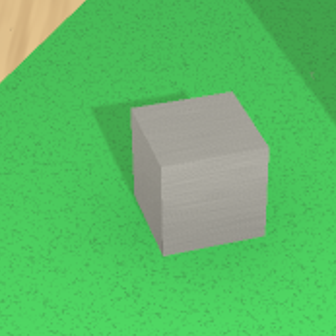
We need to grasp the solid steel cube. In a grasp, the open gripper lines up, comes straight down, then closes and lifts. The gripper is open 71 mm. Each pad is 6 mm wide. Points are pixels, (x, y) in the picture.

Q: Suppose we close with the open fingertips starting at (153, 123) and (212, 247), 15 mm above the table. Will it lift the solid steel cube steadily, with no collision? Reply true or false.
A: true
